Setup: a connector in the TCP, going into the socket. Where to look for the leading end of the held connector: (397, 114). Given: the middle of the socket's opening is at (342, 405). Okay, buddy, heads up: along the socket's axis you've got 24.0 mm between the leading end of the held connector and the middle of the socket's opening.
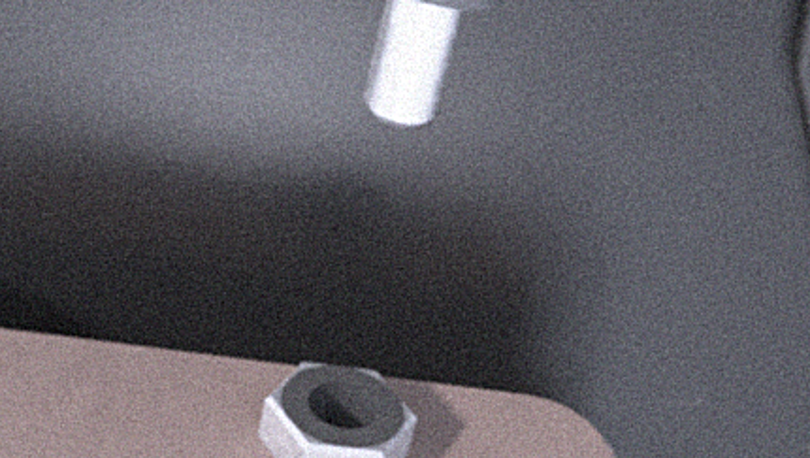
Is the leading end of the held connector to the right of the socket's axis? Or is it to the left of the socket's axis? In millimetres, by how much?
Left, 1.1 mm
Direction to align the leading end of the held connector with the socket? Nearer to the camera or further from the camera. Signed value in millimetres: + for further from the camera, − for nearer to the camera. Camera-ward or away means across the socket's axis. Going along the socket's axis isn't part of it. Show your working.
Tip at (397, 114), socket at (342, 405)
Gap along the axis ≈ 24.0 mm
Pushed straight in, it lands at (340, 360)
Its miss has a component of 43.8 px further from the camera
Scale that way ≈ 7.13 px/mm
Offset = 43.8 / 7.13 = 6.1 mm
So: -6.1
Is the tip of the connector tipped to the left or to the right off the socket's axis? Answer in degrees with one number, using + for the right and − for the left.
-1
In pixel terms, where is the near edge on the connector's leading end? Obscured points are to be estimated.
(394, 125)
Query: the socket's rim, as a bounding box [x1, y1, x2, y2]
[307, 382, 378, 429]
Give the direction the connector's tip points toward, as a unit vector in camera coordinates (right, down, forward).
[-0.21, 0.74, 0.64]
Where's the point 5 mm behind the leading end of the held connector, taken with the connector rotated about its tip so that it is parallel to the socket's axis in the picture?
(411, 53)
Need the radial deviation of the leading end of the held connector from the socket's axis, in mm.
6.2 mm
